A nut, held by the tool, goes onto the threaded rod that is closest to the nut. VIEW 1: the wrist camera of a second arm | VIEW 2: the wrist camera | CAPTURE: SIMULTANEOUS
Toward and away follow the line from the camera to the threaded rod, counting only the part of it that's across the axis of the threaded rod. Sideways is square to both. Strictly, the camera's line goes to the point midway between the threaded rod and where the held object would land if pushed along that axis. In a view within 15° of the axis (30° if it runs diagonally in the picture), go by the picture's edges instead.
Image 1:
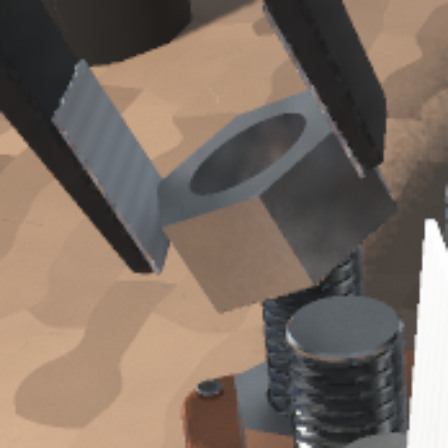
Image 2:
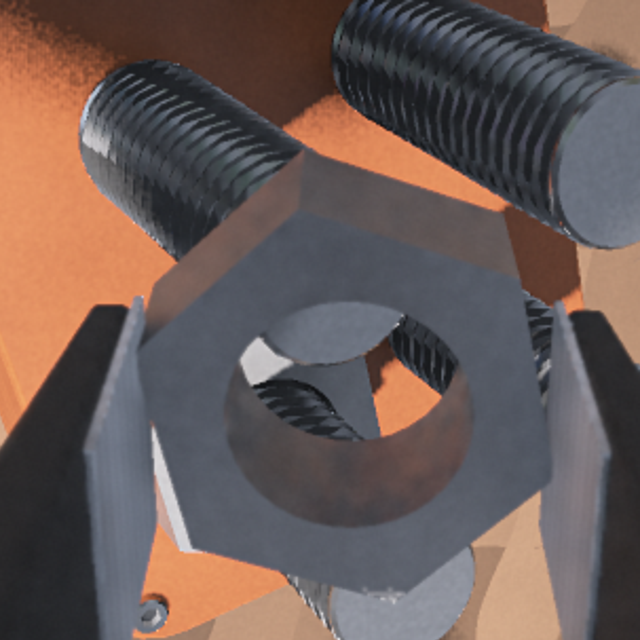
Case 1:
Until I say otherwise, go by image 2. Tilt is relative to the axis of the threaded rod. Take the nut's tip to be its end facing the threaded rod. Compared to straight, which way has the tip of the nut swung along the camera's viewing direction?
Away from the camera
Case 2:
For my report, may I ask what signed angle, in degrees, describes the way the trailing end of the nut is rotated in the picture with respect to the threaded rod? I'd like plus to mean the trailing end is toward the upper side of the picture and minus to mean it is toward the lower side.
-17°
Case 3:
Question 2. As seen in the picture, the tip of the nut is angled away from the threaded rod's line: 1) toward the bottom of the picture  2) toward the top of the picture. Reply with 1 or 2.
2
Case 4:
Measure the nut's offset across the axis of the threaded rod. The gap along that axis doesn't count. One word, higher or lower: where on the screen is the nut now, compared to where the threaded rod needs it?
lower
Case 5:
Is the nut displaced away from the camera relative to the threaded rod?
No
